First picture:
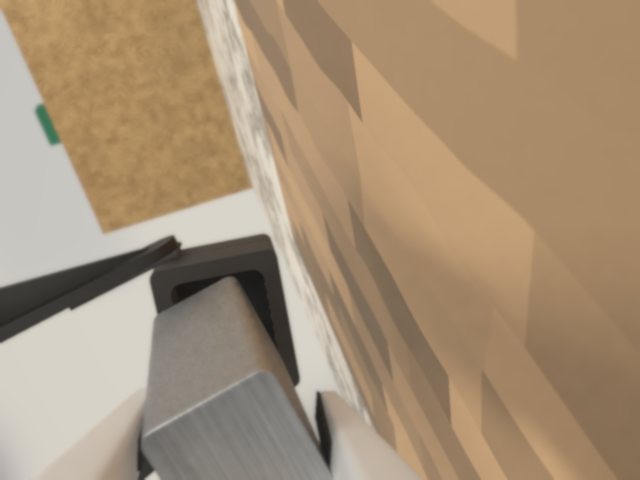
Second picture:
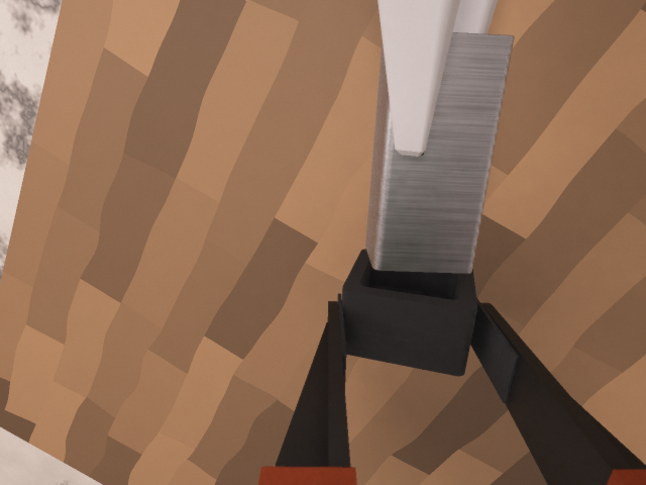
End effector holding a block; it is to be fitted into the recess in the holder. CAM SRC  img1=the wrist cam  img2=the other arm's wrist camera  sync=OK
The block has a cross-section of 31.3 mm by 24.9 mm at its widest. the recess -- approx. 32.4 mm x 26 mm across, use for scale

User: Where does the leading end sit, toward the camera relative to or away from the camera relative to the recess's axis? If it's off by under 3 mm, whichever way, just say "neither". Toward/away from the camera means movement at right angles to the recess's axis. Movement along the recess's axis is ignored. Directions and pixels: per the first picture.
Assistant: neither
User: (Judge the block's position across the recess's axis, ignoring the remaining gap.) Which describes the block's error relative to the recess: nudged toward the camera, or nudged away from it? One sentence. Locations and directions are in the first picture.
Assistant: It's nudged away from the camera.
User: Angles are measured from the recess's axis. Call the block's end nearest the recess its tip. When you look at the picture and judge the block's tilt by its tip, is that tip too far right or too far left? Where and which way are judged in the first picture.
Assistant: The tip is too far left.
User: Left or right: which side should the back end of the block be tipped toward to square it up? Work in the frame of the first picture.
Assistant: Left
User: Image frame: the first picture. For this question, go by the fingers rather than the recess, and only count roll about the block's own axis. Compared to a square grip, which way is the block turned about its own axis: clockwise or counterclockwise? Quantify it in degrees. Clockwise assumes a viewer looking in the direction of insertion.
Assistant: 30 degrees counterclockwise
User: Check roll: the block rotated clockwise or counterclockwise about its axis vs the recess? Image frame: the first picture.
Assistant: Counterclockwise
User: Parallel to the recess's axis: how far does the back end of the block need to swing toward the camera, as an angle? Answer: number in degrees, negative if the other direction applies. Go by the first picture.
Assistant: 0
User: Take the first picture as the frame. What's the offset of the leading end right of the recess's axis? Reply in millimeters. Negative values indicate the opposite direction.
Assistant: -1.8
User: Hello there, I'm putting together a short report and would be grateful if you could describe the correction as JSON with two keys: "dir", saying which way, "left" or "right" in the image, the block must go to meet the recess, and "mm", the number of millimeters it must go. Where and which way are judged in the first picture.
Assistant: {"dir": "right", "mm": 1.8}
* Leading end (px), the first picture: [220, 344]
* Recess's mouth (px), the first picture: [227, 331]
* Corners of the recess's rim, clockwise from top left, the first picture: [168, 286], [262, 267], [282, 374], [193, 394]
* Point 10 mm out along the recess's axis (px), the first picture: [227, 343]
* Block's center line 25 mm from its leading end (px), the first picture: [227, 381]
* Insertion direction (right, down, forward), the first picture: [-0.14, -0.19, 0.97]
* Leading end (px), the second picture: [414, 257]
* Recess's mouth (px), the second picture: [411, 274]
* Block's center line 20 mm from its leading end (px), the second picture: [422, 199]
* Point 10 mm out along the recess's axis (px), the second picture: [414, 248]
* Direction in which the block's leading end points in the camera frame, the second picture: [-0.04, 0.94, 0.33]
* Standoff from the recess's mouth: 7.6 mm
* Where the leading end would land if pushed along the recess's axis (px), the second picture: [412, 277]
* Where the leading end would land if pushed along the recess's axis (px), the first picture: [220, 334]
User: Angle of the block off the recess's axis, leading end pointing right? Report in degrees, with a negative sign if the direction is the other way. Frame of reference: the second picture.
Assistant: -1
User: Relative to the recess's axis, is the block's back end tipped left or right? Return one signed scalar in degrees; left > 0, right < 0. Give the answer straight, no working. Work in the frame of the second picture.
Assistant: -1
